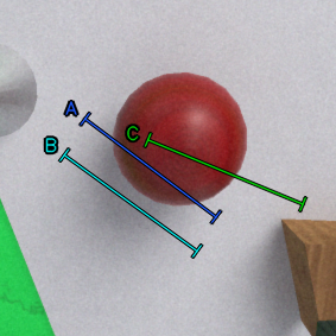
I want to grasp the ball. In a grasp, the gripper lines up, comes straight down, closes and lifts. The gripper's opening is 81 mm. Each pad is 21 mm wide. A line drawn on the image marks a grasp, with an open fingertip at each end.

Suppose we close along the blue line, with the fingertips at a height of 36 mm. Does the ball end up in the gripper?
Yes
